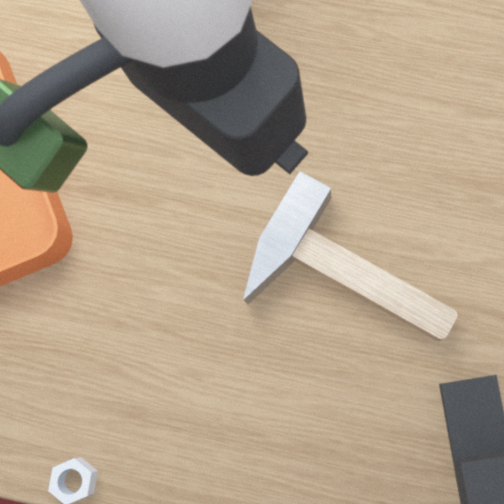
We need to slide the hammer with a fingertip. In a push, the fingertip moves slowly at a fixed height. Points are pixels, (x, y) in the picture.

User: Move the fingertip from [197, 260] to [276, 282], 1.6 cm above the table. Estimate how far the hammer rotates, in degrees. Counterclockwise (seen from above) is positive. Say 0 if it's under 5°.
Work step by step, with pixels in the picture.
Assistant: In the picture, it goes mostly right.
The center of mass is at [294, 235].
The push's line passes below the center of mass.
Pushing right, below the center of mass, turns it counterclockwise.
Answer: 21
